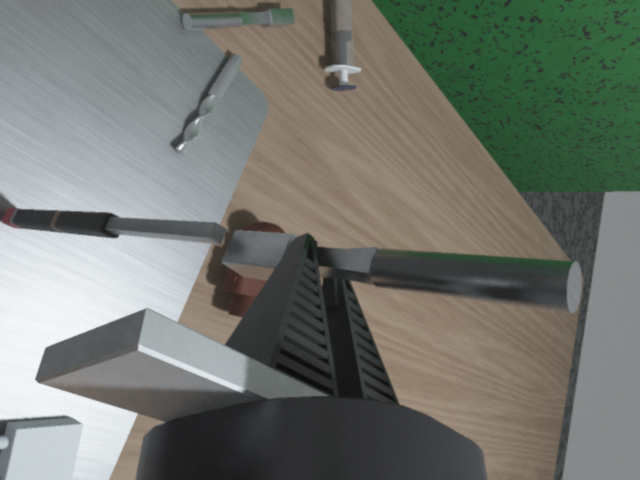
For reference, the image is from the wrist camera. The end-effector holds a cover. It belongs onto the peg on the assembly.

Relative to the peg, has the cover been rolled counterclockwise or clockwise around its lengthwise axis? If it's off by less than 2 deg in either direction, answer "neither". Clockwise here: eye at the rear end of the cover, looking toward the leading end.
Clockwise

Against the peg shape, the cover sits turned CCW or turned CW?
CW

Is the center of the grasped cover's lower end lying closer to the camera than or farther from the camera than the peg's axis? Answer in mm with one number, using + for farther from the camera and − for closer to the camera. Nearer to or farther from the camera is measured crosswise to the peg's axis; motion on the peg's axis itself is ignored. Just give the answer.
9

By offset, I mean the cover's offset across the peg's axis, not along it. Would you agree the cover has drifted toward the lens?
No

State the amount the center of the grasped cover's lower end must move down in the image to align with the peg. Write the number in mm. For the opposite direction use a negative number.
-5

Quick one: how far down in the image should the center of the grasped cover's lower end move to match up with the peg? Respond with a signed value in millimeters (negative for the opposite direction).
-5

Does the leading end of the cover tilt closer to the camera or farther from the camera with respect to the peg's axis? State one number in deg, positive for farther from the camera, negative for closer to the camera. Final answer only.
0.5

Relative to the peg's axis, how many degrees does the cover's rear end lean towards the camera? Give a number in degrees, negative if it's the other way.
0.5

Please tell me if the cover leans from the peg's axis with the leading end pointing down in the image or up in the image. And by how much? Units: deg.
Down, 0.4 deg
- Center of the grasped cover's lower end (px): [240, 254]
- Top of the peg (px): [218, 233]
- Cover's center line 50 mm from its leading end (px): [376, 267]
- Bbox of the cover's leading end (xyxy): [220, 229, 258, 278]
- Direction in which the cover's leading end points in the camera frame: [-0.75, -0.05, 0.66]
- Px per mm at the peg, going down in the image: 3.4

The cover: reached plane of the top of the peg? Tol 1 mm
Yes
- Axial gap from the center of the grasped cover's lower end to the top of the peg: 0 mm
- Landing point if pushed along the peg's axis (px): [239, 253]
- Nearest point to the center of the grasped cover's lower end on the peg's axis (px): [219, 233]
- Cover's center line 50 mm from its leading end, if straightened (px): [377, 269]
